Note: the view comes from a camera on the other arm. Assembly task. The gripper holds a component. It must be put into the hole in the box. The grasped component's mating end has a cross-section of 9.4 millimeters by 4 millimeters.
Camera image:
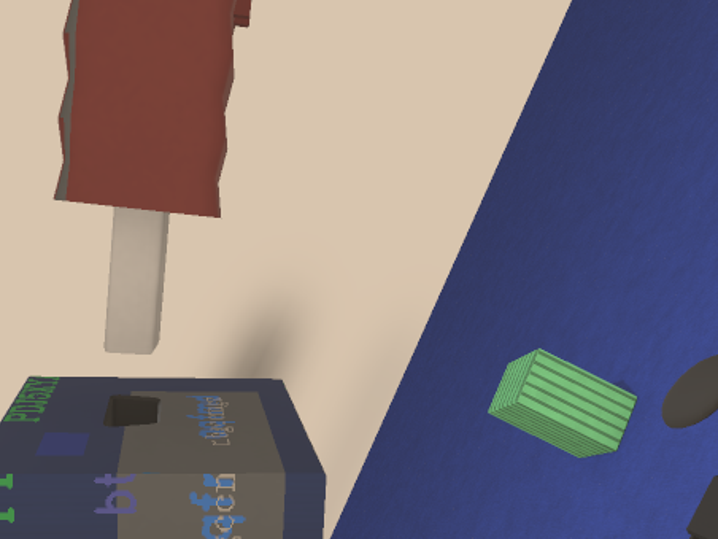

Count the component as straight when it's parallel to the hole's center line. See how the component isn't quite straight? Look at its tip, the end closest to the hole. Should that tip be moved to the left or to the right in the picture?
Right
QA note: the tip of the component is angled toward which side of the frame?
Left
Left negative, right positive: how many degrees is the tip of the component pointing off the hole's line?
-5°
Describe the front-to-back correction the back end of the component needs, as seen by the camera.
Leaning toward the camera
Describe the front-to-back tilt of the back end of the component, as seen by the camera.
Leaning away from the camera
